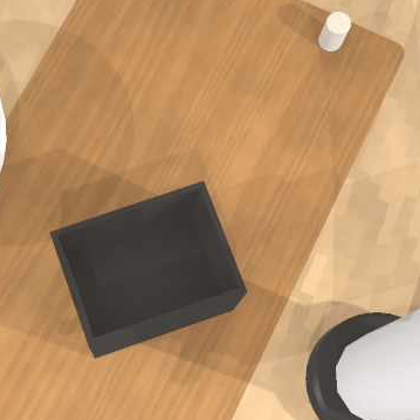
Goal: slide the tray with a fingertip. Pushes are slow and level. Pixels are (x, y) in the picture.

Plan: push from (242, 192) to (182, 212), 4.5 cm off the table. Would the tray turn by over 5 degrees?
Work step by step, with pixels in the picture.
In the picture, it goes mostly left.
The center of mass is at (146, 275). Projected to the push's height, it's at (147, 266).
The push's line passes above the center of mass.
Pushing left, above the center of mass, turns it counterclockwise.
Answer: Yes
